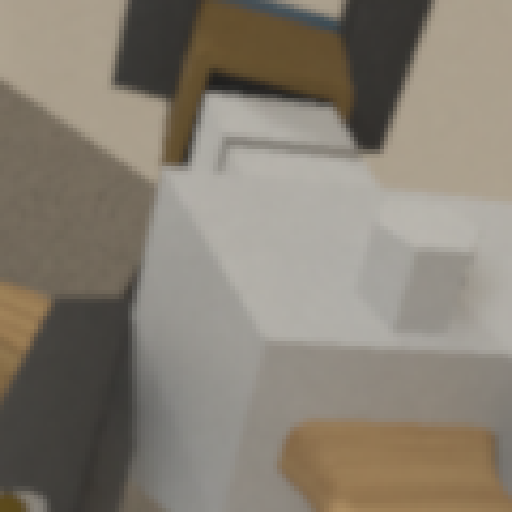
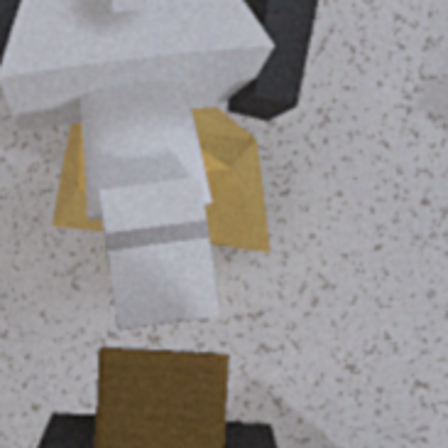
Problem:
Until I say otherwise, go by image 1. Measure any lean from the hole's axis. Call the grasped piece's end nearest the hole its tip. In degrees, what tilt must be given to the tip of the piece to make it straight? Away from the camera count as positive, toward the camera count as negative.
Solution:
+2.6°

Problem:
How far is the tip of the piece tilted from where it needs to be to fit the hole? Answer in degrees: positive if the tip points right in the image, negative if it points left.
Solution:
-10.8°

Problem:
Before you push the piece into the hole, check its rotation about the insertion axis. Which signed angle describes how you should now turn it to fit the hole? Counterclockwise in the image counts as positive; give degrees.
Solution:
-4.4°

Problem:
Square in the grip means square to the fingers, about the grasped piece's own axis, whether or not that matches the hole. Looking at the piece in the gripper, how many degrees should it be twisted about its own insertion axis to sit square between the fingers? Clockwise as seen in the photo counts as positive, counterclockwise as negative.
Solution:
-13.1°

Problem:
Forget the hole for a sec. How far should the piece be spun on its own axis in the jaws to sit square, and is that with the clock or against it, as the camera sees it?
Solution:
13.1 degrees against the clock
